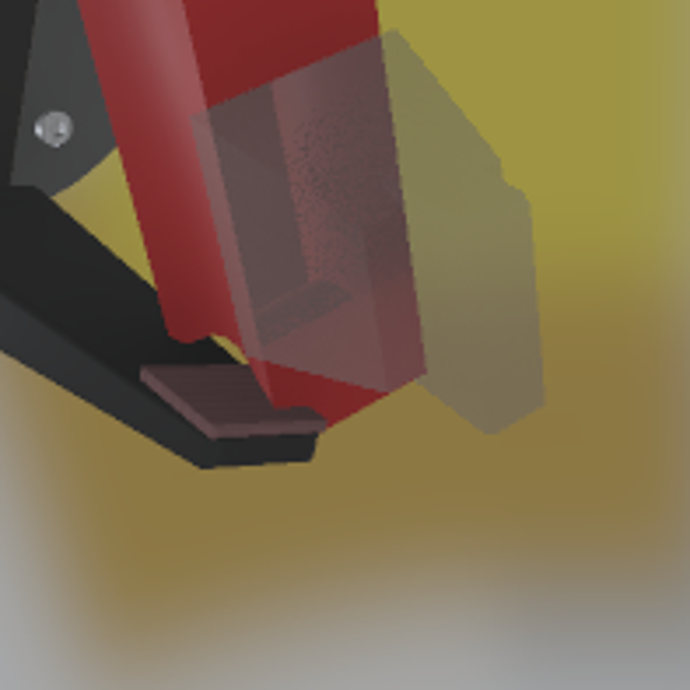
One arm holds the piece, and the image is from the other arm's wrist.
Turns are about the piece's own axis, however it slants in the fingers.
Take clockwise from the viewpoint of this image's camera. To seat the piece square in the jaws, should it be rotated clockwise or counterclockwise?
Clockwise
